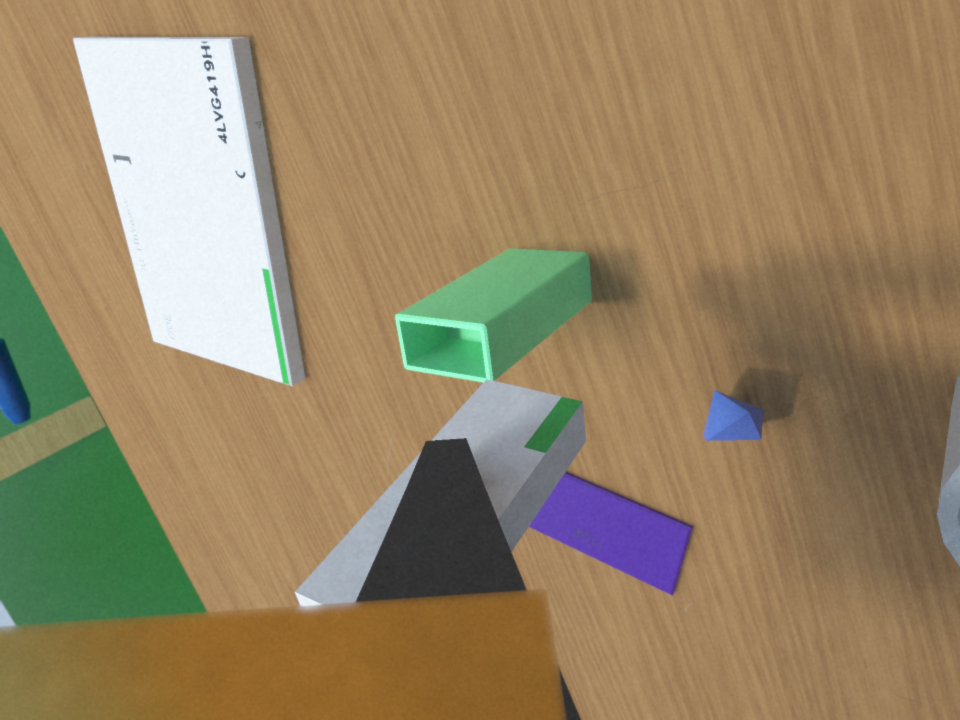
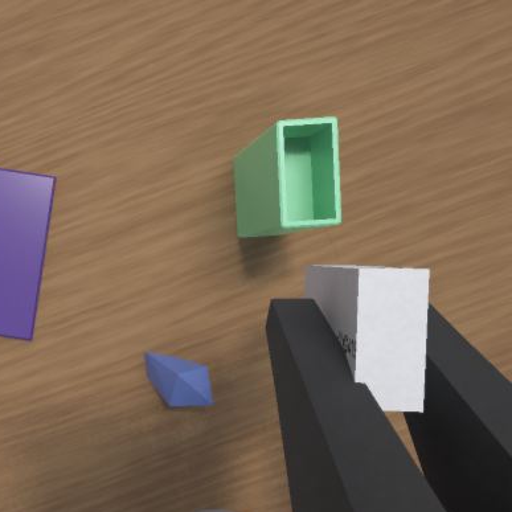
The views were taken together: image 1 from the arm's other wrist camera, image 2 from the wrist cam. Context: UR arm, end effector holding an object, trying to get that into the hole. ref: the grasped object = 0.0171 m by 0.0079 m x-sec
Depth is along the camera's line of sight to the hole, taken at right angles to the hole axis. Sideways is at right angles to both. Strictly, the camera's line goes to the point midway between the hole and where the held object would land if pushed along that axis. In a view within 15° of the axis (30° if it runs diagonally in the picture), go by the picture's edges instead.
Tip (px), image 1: (535,409)
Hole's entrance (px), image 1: (441,348)
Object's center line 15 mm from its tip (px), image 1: (488,469)
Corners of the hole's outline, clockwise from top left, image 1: (399,320), (480,330), (486,378), (407,365)
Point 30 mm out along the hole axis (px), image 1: (335,422)
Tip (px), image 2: (325,311)
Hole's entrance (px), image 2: (309,172)
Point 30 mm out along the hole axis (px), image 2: (367,146)
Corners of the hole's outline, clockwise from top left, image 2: (282,126), (331,122), (336,218), (287,221)
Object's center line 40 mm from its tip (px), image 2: (378,334)
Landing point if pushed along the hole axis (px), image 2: (306,307)
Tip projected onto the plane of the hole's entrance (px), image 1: (569,377)
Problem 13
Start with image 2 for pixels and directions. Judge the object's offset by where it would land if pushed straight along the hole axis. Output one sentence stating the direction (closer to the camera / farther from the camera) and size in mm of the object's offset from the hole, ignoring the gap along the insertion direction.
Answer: The object is 3.5 mm closer to the camera.
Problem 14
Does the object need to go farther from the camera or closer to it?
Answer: Farther from the camera, by 3.5 mm.
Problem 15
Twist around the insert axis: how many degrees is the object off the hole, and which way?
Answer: 4°, clockwise
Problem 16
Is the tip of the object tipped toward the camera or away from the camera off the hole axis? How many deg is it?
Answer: Away, 9 degrees
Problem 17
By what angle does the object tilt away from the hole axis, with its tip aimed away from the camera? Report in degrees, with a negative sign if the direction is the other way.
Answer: 9
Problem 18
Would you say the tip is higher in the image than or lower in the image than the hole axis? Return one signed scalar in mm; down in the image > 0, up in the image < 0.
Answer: 26.8
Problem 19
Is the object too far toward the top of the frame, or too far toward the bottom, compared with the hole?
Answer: Too far toward the bottom
